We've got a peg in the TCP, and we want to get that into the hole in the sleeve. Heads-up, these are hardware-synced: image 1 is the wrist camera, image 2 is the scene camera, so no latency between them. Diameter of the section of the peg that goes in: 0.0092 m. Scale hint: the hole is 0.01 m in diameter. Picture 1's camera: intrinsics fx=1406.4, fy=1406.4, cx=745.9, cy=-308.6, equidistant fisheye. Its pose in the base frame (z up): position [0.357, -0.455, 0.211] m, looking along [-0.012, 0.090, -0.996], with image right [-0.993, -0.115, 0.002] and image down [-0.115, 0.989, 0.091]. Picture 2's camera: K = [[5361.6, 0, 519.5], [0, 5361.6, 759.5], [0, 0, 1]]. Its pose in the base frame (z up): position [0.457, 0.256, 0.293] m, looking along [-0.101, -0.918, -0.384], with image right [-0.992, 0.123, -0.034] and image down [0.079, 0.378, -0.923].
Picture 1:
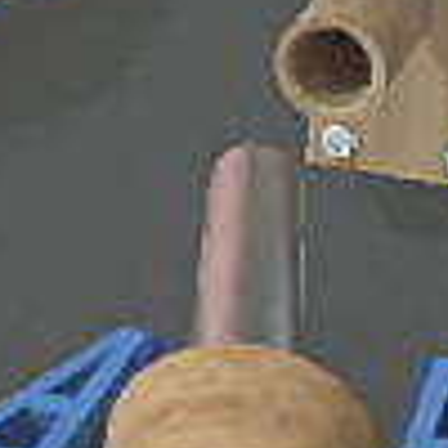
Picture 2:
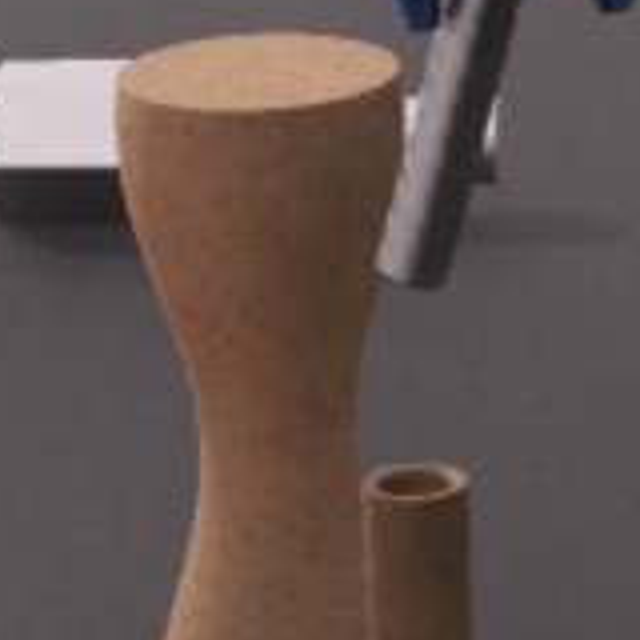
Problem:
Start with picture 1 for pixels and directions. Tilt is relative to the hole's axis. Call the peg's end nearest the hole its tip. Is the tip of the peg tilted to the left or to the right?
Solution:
The tip is tilted to the left.
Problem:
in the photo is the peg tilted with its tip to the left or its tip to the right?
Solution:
left
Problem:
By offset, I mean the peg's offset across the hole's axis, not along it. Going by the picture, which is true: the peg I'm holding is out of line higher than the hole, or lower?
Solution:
lower
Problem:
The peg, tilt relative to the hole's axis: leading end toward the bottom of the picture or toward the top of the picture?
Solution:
up
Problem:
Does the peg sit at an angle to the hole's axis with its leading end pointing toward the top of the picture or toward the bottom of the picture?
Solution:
up
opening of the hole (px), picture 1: (330, 70)
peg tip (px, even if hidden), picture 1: (257, 182)
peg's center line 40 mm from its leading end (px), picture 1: (245, 418)
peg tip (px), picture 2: (410, 280)
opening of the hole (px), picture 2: (415, 481)
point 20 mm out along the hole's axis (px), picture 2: (408, 333)
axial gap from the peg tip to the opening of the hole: 0.028 m
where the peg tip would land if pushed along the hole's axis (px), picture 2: (419, 486)
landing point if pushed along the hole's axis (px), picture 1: (332, 85)
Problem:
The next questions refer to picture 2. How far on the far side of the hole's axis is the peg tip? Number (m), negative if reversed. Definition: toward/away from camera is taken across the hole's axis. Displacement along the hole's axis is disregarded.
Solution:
-0.002
